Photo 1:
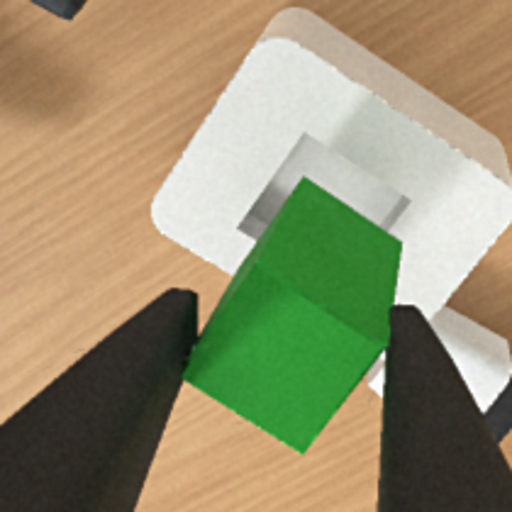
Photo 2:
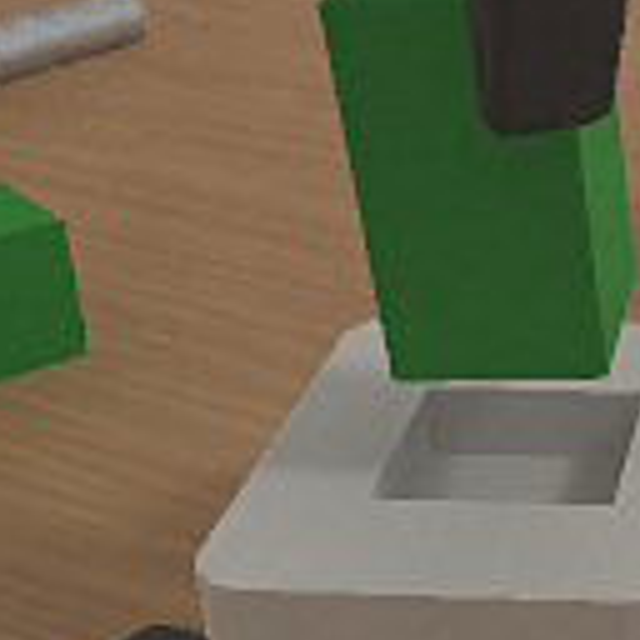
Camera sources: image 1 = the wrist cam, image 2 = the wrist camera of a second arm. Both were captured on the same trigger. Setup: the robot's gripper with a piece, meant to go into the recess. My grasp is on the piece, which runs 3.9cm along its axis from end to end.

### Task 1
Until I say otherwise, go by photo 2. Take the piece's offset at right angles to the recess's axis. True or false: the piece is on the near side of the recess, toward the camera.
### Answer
False
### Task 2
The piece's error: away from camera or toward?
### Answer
Away from the camera.
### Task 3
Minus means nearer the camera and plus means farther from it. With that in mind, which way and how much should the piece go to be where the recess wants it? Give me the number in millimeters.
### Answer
-1.2 mm
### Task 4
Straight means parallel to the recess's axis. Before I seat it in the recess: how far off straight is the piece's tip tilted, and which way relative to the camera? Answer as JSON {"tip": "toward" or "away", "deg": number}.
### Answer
{"tip": "away", "deg": 4.3}
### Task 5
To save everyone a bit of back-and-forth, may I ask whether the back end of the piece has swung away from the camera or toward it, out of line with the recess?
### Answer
Toward
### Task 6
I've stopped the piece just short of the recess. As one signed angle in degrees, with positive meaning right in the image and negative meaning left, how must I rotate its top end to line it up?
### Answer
4.0°
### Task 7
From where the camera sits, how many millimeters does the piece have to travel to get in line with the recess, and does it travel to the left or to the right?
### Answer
1.4 mm, to the left
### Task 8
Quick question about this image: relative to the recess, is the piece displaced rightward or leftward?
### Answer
It's displaced rightward.
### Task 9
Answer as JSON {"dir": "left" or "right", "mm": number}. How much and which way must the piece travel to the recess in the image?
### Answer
{"dir": "left", "mm": 1.4}
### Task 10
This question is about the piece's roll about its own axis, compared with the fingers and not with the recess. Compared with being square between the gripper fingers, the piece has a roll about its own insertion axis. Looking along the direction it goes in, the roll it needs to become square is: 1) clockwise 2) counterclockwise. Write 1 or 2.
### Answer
2
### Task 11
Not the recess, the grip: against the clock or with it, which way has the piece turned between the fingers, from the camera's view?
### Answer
with
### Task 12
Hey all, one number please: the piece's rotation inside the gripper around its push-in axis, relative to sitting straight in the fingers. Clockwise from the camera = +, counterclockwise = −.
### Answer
30.4°
